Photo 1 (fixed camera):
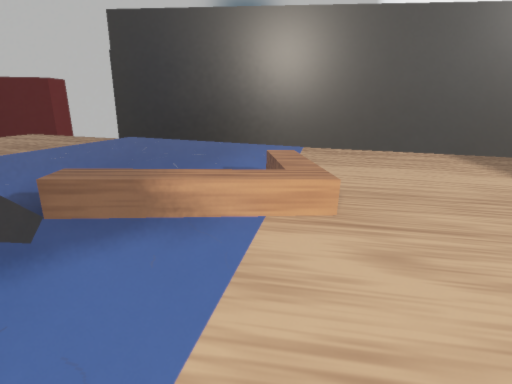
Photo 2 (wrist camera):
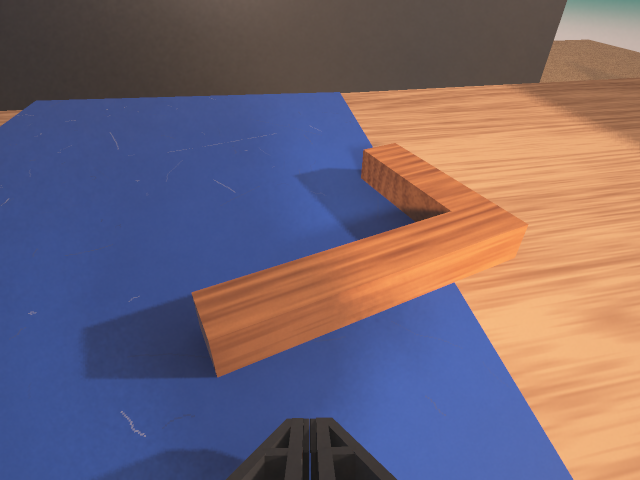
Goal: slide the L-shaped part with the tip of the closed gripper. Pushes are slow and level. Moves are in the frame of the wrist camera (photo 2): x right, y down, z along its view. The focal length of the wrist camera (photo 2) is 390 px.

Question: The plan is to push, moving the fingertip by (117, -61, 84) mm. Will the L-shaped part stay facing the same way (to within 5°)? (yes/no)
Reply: yes
